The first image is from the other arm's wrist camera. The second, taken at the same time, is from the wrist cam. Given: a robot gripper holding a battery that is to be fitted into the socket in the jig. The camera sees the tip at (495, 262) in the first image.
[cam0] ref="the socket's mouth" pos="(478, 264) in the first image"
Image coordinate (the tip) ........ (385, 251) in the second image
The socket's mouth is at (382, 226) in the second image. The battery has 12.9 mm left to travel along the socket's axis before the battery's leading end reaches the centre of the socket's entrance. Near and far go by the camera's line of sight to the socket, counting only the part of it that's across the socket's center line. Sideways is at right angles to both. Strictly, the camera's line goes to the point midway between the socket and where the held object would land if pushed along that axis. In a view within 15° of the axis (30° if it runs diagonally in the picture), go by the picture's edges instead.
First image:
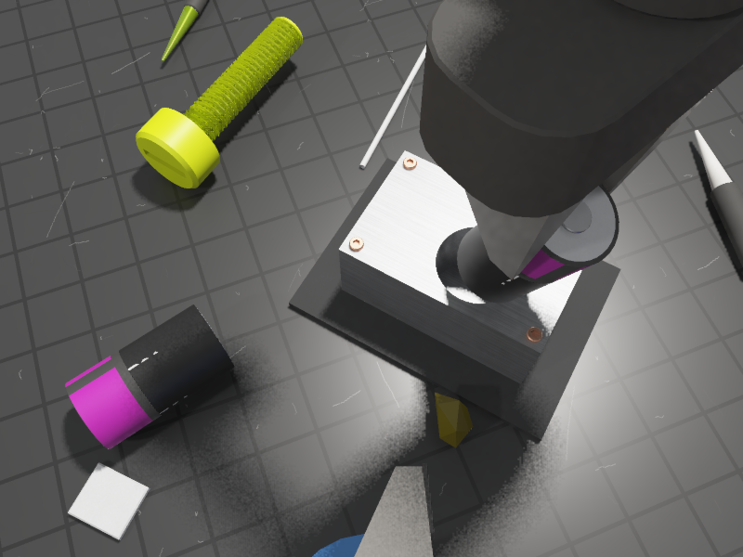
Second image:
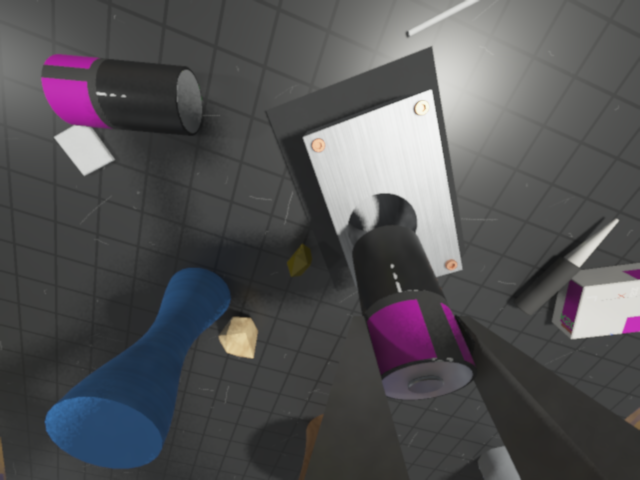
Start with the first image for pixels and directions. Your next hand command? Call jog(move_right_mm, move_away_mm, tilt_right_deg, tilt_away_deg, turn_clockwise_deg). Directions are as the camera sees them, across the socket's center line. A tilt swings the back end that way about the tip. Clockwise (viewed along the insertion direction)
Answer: jog(-6.4, 3.7, -17, 7, 0)
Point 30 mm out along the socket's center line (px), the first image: (489, 228)
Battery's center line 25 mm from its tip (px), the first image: (523, 246)
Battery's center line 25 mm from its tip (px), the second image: (398, 293)
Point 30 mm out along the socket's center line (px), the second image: (396, 253)
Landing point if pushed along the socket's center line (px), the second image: (380, 240)
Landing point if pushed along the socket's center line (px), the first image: (490, 276)
